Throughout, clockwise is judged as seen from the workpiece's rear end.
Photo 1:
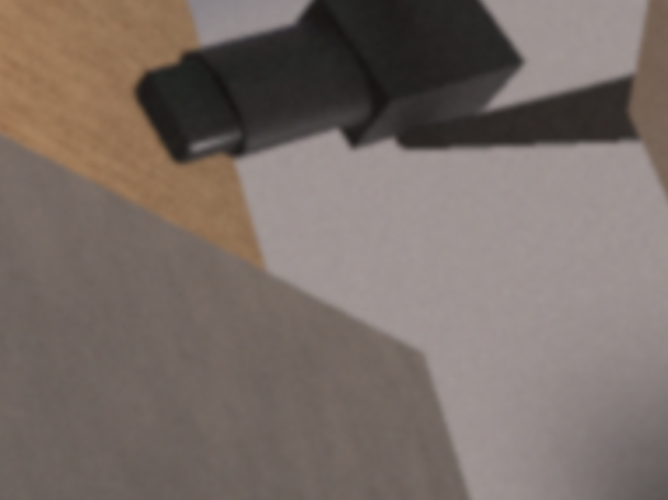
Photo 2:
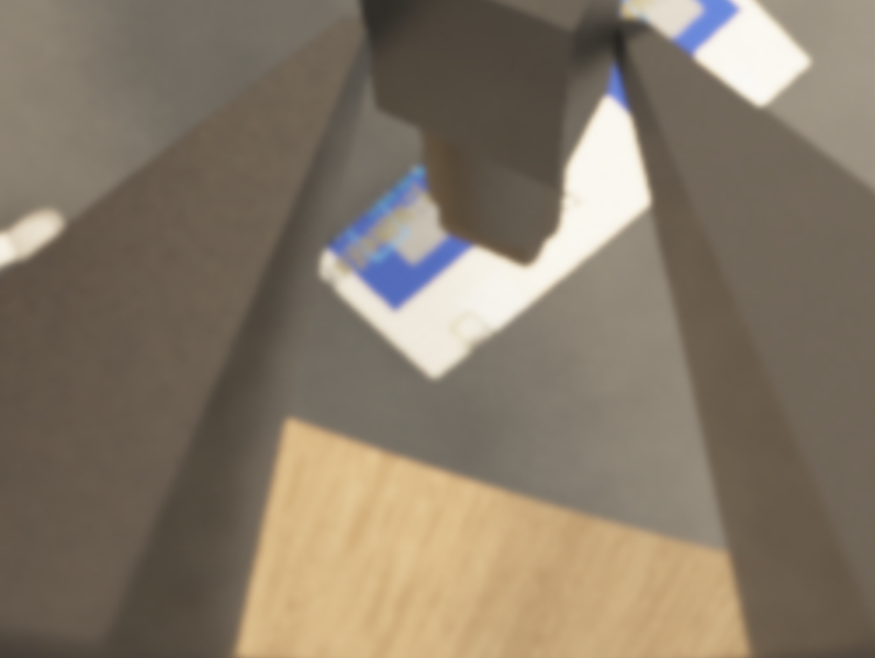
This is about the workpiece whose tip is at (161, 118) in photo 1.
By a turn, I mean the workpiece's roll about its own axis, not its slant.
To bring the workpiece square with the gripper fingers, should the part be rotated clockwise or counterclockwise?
Counterclockwise
